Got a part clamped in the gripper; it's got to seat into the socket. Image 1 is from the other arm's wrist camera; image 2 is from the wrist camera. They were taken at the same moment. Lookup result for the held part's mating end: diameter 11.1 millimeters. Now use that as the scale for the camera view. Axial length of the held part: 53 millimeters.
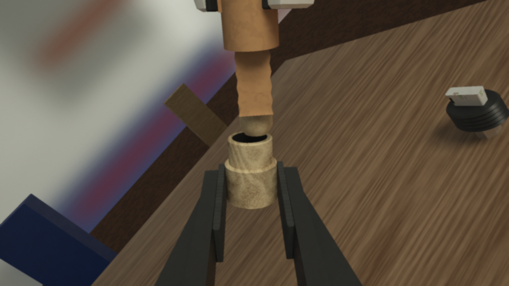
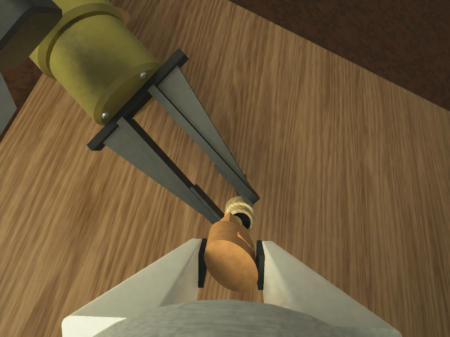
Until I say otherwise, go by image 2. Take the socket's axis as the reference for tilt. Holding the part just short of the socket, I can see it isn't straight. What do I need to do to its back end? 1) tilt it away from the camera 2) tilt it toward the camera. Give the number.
1
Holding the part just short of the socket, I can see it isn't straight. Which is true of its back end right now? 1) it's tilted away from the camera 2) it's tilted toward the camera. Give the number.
2
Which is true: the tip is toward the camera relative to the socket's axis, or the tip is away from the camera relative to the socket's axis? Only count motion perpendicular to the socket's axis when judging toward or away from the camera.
toward
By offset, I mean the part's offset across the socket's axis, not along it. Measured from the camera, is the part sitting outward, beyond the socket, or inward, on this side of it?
Inward
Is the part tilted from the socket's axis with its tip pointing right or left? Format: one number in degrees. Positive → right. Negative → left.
0
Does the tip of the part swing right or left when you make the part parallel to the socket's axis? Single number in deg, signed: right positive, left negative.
0
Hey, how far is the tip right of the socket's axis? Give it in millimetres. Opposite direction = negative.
-4
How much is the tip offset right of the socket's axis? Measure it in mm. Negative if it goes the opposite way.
-4
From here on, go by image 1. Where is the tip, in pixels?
(256, 131)
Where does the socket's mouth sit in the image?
(249, 137)
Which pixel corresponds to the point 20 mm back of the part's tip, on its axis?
(253, 73)
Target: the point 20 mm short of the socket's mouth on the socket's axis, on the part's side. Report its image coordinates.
(247, 80)
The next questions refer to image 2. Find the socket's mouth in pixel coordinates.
(239, 222)
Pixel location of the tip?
(232, 223)
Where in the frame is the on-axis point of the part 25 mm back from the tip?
(232, 239)
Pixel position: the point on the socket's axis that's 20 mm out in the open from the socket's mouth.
(240, 236)
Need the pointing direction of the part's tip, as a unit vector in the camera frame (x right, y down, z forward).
[0.03, -0.13, 0.99]
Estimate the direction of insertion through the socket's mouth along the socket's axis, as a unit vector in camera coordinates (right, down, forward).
[0.03, -0.17, 0.98]
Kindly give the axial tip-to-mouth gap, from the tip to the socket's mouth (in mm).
3
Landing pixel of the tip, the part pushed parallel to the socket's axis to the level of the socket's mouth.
(232, 221)
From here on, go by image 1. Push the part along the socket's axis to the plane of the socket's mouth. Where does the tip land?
(257, 140)
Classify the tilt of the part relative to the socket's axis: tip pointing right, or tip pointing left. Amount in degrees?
2° right
